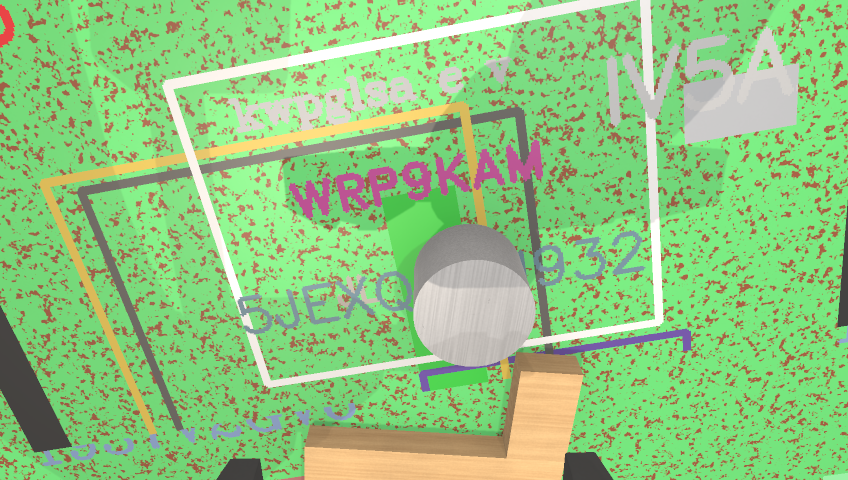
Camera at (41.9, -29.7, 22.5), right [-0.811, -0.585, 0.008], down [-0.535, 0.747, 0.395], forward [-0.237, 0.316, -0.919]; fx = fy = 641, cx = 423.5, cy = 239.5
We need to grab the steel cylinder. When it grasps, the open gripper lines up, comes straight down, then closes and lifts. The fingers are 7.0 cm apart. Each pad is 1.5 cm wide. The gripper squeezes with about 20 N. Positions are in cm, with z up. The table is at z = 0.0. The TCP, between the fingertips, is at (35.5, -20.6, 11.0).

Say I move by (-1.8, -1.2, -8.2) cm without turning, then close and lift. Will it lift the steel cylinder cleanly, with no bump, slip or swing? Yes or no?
Yes
